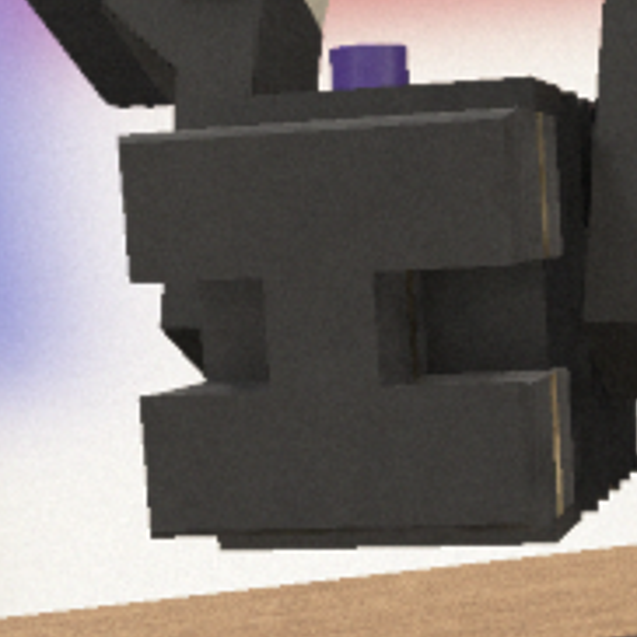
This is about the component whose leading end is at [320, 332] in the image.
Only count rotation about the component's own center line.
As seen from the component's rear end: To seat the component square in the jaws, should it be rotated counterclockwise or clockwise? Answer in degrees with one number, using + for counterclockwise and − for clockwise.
2
